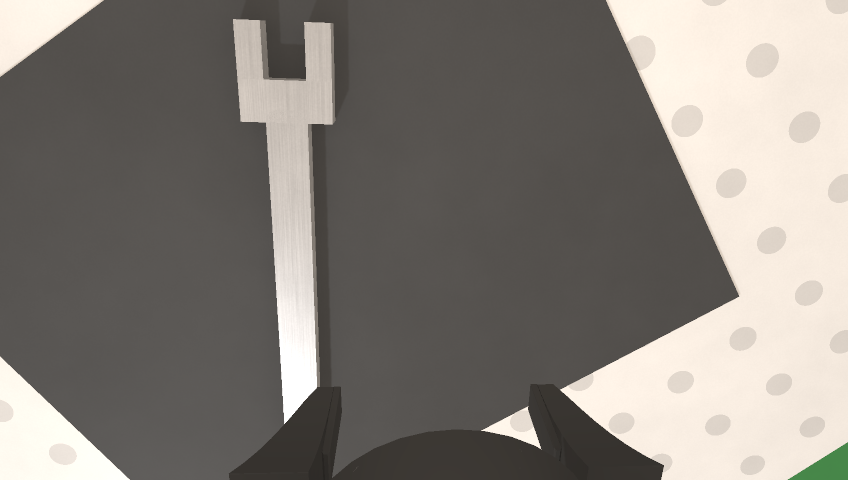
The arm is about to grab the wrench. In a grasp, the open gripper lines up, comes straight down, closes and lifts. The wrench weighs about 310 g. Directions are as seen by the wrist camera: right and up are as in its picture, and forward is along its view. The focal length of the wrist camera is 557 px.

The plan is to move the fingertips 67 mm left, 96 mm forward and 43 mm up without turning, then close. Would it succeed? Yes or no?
Yes

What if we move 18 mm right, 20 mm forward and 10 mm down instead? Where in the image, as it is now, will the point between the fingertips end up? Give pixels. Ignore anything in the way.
(492, 412)

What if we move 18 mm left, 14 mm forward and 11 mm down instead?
(377, 421)
